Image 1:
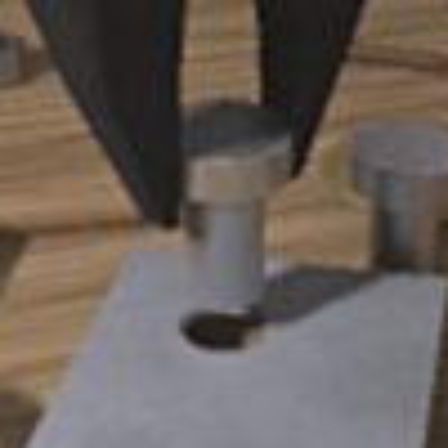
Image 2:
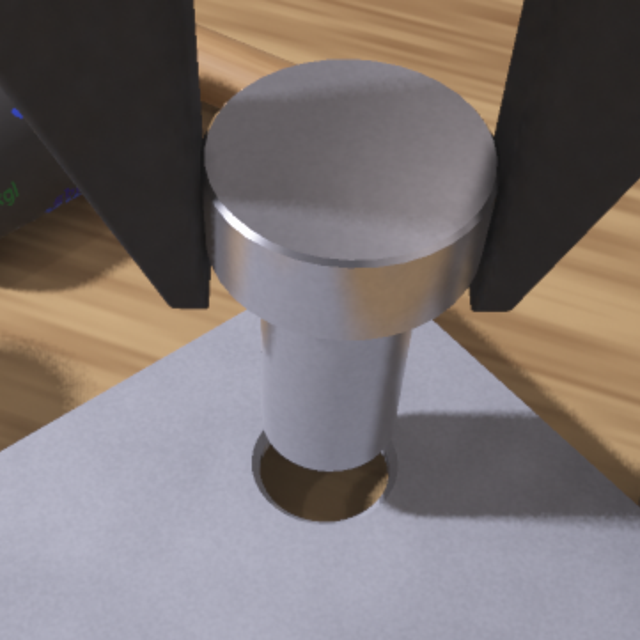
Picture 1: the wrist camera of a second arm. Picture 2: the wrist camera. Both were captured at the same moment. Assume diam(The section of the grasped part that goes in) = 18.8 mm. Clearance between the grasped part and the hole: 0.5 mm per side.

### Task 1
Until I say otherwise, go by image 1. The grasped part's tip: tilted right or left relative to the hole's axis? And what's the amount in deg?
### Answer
0 degrees
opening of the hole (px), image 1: [225, 325]
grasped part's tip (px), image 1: [224, 287]
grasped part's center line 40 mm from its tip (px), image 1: [223, 135]
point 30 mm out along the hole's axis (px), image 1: [224, 217]
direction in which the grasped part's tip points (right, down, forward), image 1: [0.05, 0.88, 0.48]
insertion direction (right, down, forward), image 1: [0.05, 0.88, 0.48]
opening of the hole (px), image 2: [324, 462]
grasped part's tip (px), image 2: [328, 416]
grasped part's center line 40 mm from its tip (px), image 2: [349, 168]
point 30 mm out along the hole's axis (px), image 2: [336, 316]
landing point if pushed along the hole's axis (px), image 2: [324, 461]
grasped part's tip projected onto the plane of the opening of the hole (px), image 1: [225, 325]
